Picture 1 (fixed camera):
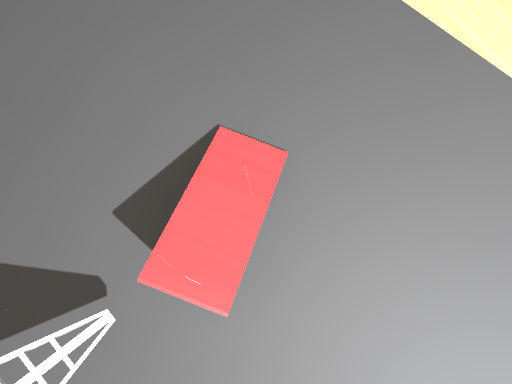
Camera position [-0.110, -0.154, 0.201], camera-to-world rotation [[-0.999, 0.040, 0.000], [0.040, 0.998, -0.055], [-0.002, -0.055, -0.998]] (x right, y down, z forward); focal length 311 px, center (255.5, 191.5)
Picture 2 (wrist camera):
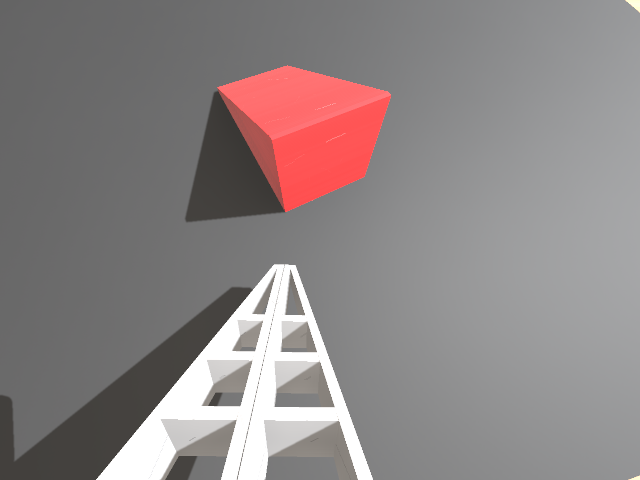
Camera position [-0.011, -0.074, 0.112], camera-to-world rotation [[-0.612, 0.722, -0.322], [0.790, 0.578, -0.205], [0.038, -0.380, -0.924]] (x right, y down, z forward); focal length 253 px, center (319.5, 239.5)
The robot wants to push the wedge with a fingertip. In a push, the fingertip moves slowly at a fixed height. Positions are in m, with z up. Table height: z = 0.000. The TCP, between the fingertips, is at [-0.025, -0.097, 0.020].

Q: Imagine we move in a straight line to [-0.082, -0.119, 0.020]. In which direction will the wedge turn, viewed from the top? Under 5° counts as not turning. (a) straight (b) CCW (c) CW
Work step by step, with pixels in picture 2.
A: The push goes from [284, 272] to [329, 149].
In picture 2, it goes mostly up.
The center of mass is at [296, 125]. Projected to the push's height, it's at [295, 120].
The push's line passes right of the center of mass.
Pushing up, right of the center of mass, turns it counterclockwise.
Answer: b

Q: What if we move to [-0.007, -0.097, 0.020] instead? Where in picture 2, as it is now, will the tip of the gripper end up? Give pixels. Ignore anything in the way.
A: [251, 311]
